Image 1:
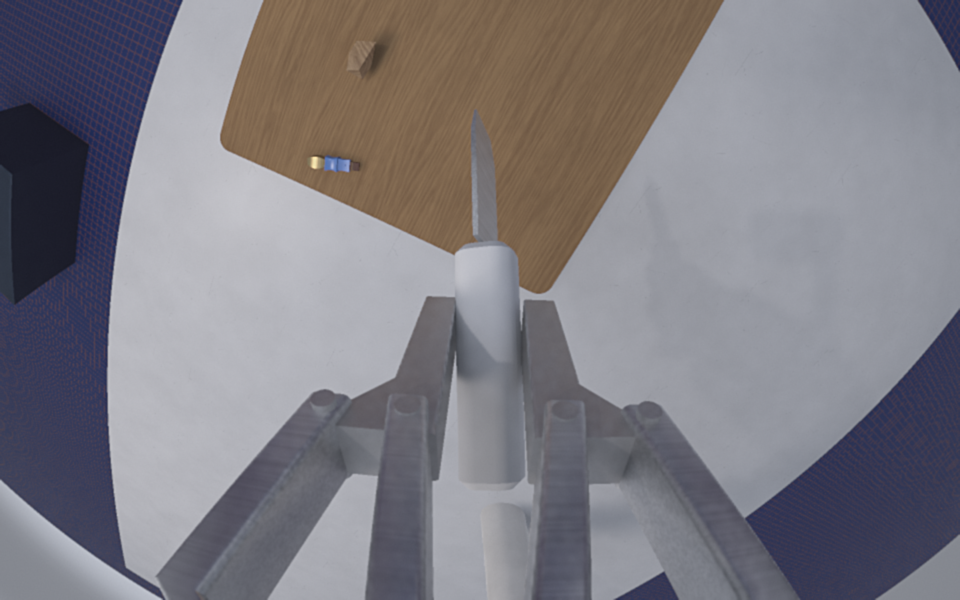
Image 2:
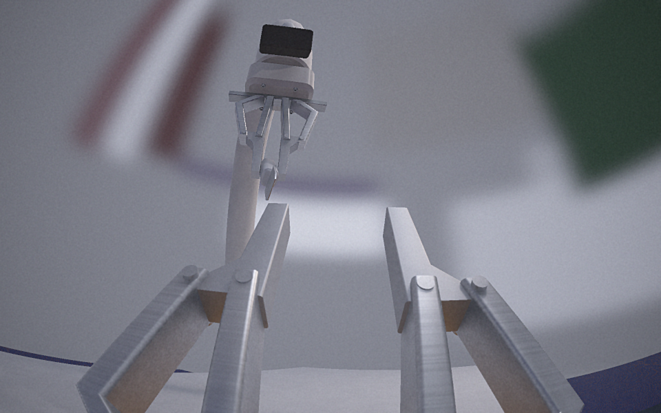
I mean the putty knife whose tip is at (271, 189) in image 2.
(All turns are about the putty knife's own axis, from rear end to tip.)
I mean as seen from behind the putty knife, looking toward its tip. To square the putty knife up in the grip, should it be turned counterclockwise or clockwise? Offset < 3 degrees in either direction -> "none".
Clockwise
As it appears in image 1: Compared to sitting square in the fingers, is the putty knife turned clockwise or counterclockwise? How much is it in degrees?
13.2 degrees counterclockwise
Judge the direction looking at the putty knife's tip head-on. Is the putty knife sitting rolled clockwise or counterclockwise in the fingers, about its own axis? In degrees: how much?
13.2 degrees clockwise
